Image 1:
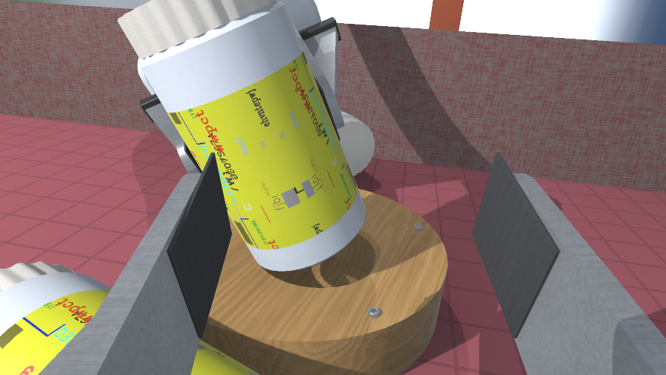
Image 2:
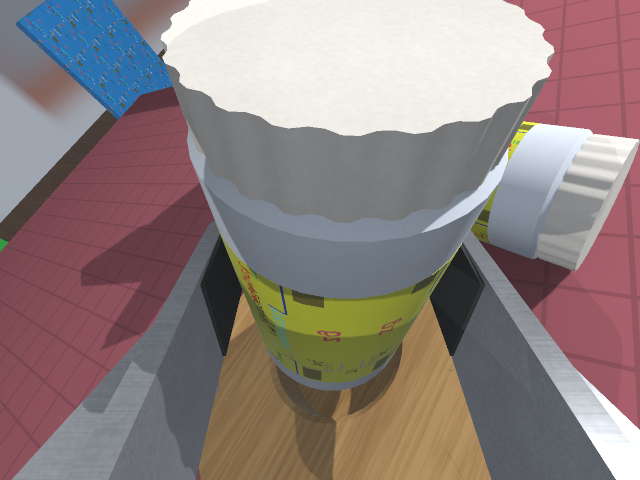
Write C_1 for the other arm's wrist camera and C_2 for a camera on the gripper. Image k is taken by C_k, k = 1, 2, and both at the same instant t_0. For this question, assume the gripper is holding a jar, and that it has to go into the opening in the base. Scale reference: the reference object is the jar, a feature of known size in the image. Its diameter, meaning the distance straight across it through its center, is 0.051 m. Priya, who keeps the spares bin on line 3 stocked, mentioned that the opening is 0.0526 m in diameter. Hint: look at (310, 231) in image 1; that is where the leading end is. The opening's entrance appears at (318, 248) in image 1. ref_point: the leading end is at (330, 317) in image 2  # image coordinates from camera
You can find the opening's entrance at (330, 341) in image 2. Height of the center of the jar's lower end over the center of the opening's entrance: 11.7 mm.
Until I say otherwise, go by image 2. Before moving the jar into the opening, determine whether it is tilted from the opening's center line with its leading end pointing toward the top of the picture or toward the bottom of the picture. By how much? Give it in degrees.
0°

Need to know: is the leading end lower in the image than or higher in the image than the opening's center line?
Higher

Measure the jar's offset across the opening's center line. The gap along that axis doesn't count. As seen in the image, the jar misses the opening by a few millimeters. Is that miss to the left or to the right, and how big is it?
To the right, 4.8 mm

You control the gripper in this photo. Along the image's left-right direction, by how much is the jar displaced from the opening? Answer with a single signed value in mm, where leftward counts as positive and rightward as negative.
-4.8 mm

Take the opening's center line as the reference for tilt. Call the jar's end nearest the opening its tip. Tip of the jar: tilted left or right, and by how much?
Left by 25°

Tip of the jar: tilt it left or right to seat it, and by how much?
Right by 25°
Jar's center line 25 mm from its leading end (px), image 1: (286, 183)
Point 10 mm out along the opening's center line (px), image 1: (319, 228)
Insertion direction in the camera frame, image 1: [-0.06, 0.91, 0.40]
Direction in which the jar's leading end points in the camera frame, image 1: [0.35, 0.82, 0.45]
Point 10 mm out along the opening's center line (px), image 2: (320, 333)
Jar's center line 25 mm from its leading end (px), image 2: (332, 285)
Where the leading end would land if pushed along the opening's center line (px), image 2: (341, 327)
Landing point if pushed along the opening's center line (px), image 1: (309, 254)

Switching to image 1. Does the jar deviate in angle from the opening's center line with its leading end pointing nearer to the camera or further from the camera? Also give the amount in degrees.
Further, 5°

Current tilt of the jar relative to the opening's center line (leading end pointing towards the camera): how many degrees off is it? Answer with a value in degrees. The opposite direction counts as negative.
-5

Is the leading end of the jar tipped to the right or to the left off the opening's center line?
Right

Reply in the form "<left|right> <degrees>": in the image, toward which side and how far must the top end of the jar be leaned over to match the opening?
right 24
